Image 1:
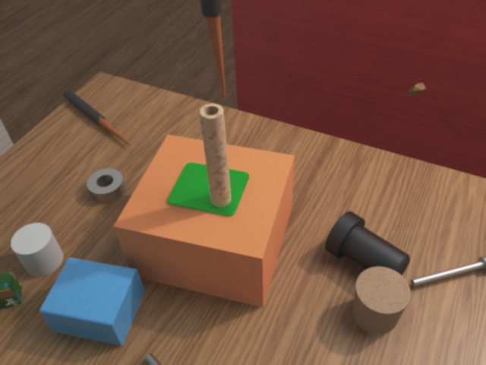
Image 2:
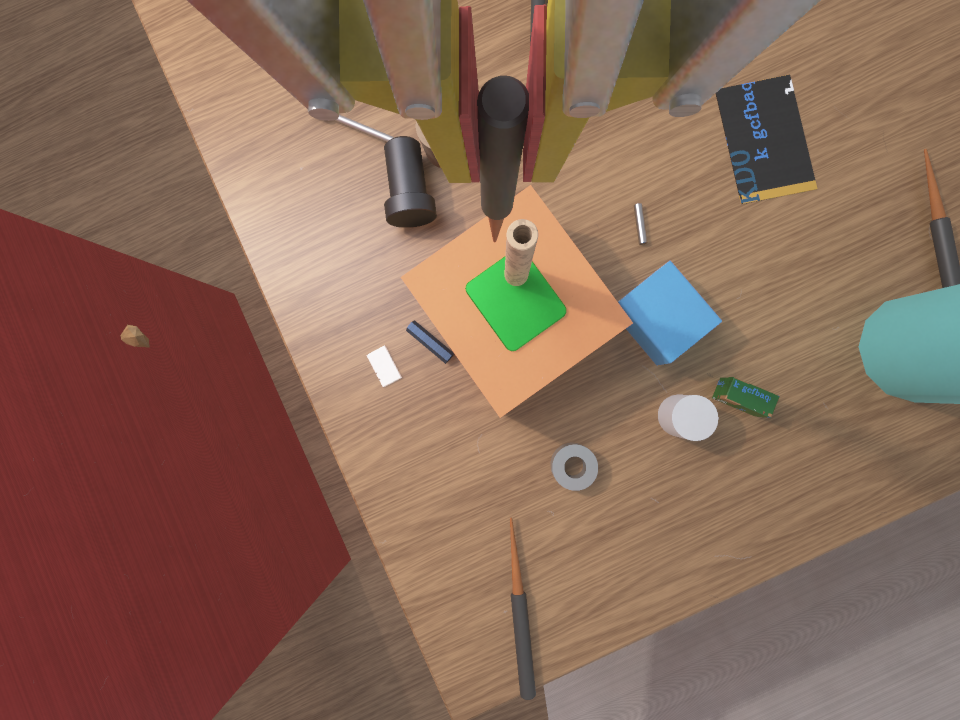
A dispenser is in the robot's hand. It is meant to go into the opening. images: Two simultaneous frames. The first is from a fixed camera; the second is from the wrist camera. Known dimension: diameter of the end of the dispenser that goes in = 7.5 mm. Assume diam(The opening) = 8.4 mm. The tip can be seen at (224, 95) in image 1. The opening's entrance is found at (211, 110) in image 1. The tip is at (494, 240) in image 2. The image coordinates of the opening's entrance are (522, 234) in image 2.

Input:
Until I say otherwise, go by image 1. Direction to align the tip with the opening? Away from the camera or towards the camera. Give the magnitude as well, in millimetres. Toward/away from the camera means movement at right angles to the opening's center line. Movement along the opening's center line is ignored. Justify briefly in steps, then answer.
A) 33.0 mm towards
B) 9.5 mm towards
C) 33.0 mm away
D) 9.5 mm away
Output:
Image 1: tip at (224, 95), opening at (211, 110)
Image 2: tip at (494, 240), opening at (522, 234)
Let g be the gap along the axis, d the offset away from image 1's camera, and s the offset to the right in image 1
s ≈ 8.3 mm
In image 1 it looks 7.8 mm out along the axis: 0.79 g + 0.61 d - 0.01 s = 7.8
In image 2 it looks -4.2 mm out along the axis: 0.3 g - 0.87 d + 0.39 s = -4.2
Solving: g = 2.7 mm, d = 9.5 mm
So: B

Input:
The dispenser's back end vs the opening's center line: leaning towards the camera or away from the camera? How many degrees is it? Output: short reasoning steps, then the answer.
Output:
If it were straight, the dispenser would be seen about 54° from end-on
It's seen about 56° from end-on
Its back end leans 56 - 54 = 2° away from the camera, so its tip points towards the camera
So: Away, 2°

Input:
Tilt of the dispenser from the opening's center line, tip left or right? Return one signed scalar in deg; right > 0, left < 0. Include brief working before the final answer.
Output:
Tip at (224, 95)
50 mm back along its center line: (212, 14)
If it were straight, that would be at (217, 15)
The difference has a component of 5.1 px left
At about 1.95 px/mm, that's 5.1 / 1.95 = 2.6 mm
Its back end leans asin(2.6 / 50) = 3° that way, so its tip points right
So: 3
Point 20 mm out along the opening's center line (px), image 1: (208, 81)
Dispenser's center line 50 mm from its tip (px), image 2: (497, 205)
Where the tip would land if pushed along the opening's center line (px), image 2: (494, 242)
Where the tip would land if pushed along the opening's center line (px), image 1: (224, 99)
